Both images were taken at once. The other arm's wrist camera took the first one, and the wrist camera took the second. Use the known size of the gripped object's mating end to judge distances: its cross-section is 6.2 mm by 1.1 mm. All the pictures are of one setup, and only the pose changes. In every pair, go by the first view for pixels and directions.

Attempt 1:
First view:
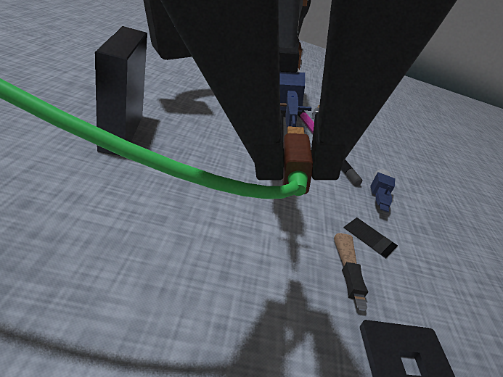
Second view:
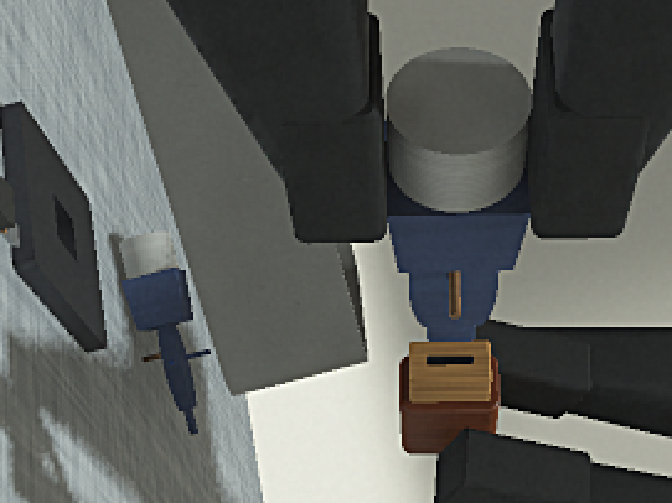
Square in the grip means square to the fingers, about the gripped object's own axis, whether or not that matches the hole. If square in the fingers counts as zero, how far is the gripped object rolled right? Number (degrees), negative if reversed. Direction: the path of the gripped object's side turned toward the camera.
0
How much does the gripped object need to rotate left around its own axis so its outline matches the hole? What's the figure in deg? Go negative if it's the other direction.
0

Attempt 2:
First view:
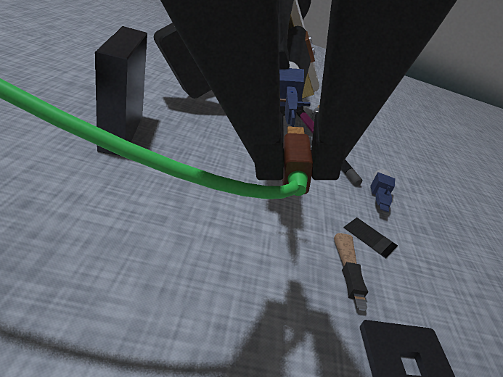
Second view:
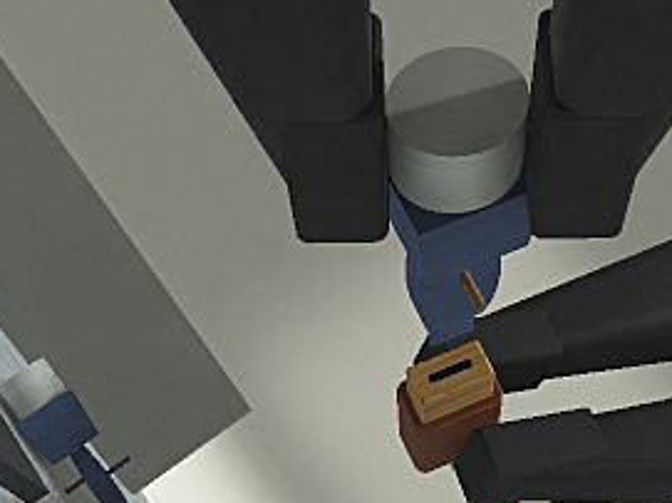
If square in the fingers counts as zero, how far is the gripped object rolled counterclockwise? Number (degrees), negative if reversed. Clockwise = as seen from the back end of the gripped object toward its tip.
23
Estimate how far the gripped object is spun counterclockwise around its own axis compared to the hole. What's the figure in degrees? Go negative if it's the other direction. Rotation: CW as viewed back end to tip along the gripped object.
0

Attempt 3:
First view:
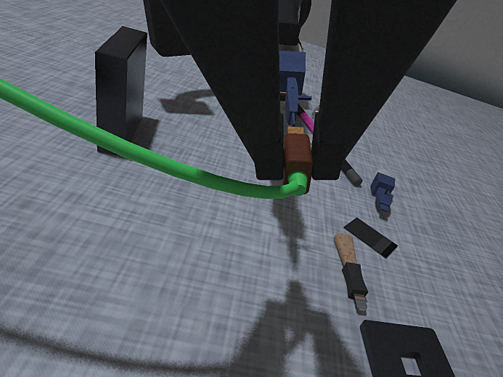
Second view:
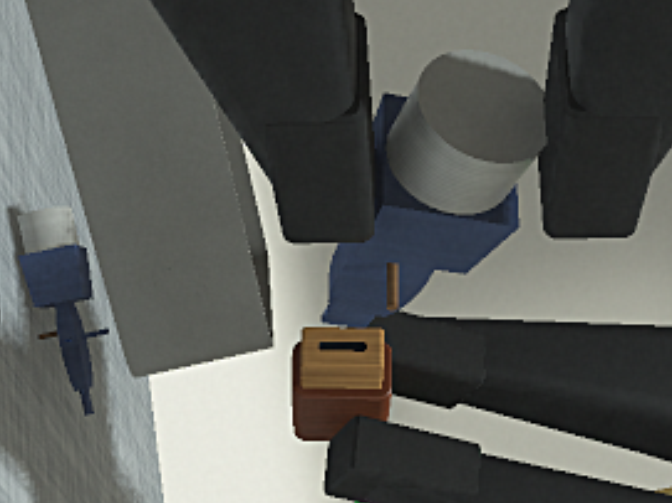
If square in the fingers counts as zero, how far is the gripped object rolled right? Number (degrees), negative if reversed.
0
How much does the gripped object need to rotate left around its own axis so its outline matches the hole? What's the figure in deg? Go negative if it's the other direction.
0

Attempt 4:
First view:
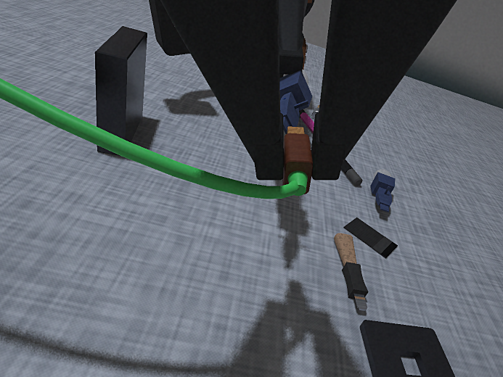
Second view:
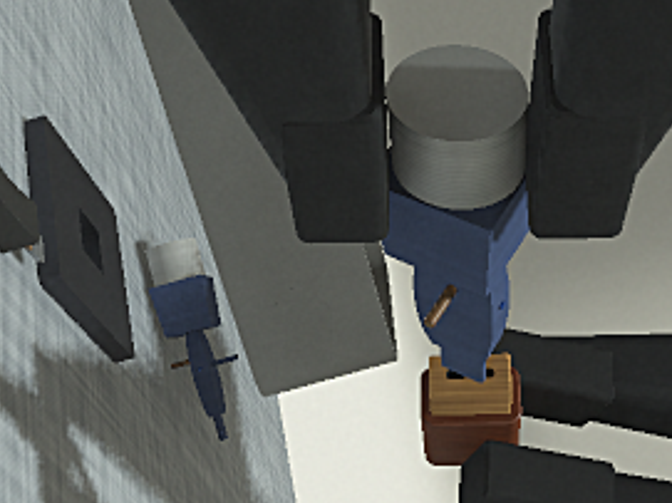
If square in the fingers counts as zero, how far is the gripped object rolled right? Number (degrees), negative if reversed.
-30
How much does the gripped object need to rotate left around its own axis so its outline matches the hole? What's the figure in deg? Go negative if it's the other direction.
-30

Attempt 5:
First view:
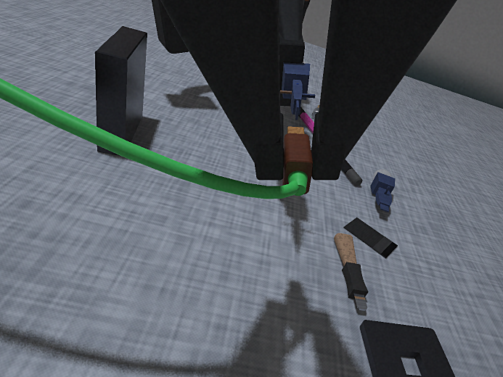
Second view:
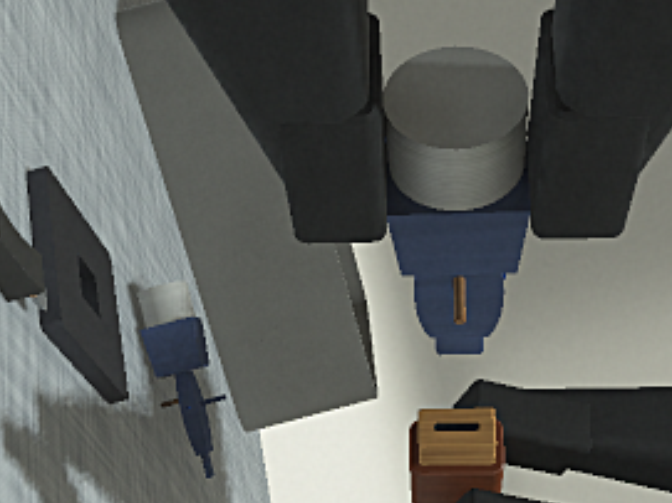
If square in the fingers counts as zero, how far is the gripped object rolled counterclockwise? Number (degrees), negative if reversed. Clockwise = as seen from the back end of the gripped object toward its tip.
0
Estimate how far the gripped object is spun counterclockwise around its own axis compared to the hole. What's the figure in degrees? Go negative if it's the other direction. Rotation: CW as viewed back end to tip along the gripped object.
0
